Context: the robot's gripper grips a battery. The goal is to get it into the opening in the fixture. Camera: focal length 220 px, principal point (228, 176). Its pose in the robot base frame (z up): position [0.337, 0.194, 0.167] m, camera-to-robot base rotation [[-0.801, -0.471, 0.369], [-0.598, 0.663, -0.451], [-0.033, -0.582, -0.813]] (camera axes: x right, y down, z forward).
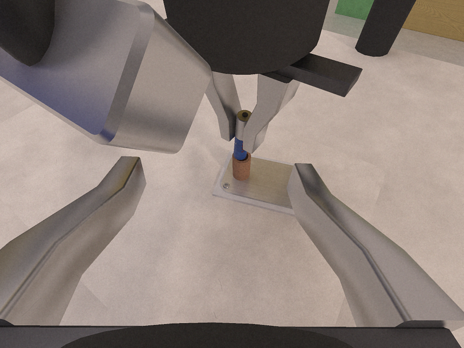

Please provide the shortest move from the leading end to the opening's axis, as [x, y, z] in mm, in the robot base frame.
[-1.0, -1.1, 0.0]

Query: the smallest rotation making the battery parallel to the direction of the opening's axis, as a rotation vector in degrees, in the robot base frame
[3, 7, 0]

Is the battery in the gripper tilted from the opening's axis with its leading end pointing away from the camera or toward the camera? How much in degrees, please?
away, 6°

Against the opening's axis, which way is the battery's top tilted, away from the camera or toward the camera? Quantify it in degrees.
toward, 6°

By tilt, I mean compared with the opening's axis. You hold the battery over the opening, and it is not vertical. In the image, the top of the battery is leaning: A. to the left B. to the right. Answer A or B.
B

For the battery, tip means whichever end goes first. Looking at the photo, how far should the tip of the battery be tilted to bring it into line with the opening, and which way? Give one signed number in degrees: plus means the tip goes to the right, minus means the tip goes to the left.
4°
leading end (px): (239, 154)
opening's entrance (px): (241, 155)
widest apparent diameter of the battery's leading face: 12 px
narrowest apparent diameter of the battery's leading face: 10 px
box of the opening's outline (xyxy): [234, 150, 248, 161]
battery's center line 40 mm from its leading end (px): (244, 119)
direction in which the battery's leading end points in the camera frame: [-0.03, 0.48, 0.87]
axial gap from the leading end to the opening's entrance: 2 mm
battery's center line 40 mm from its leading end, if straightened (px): (240, 114)
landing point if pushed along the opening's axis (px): (239, 156)
